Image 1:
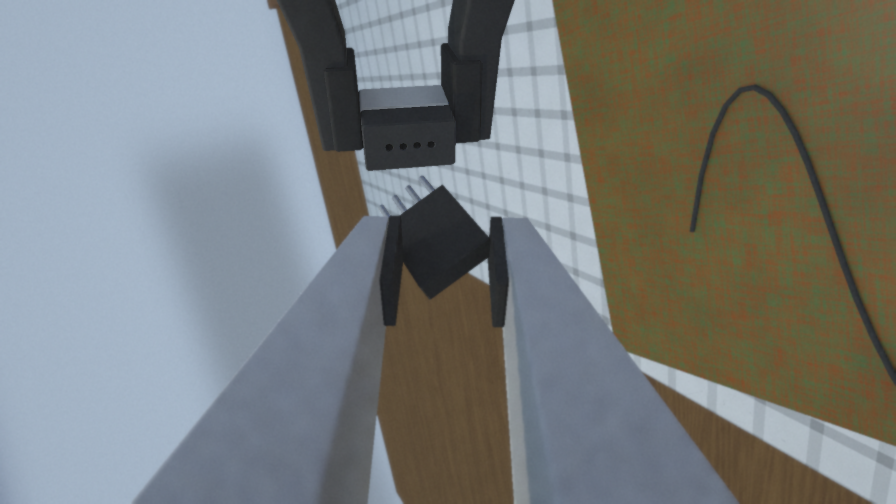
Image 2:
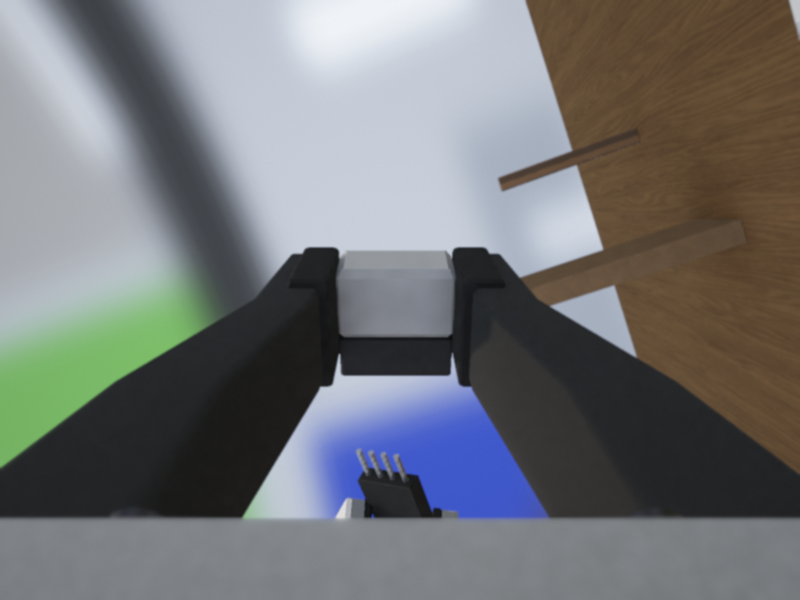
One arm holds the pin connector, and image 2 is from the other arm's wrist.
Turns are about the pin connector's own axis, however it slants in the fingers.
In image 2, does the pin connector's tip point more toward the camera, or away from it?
toward

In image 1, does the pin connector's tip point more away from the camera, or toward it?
away

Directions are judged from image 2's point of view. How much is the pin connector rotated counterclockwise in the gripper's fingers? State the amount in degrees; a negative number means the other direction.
-26.4

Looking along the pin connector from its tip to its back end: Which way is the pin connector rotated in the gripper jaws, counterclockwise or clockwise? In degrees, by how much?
clockwise, 26.4°

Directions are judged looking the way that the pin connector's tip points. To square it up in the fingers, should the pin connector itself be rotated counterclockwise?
no
